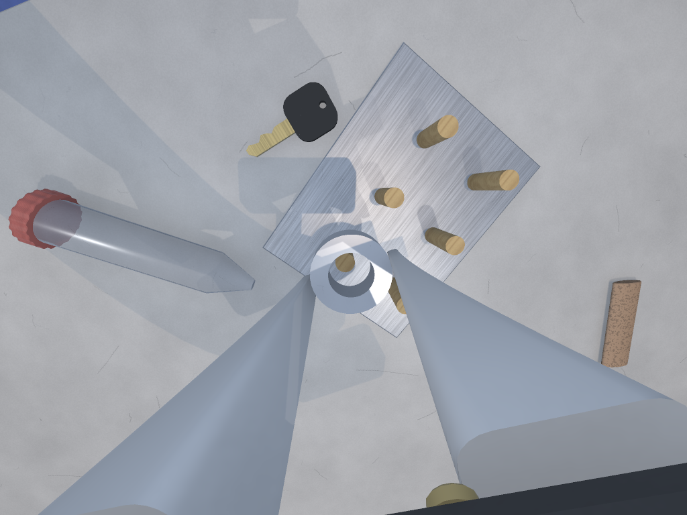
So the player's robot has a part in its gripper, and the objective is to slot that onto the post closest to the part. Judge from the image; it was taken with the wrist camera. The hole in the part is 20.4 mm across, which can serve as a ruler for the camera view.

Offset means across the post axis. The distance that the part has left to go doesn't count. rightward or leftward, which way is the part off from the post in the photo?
rightward

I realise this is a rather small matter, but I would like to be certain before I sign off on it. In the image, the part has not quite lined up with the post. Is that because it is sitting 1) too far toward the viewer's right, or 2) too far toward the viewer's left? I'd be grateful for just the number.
1

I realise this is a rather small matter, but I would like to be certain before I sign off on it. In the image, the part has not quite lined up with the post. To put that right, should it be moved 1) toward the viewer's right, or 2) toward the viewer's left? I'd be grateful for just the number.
2
